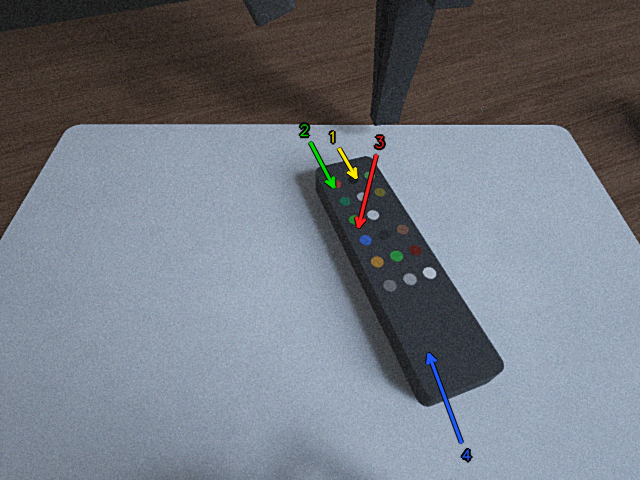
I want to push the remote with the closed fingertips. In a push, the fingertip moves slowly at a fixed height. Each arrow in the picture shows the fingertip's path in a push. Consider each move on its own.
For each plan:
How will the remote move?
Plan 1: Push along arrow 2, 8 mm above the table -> It slides along with almost no turn.
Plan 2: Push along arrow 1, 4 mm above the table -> It slides along with almost no turn.
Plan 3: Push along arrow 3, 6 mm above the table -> It slides, and turns counterclockwise by about 15° (seen from above).
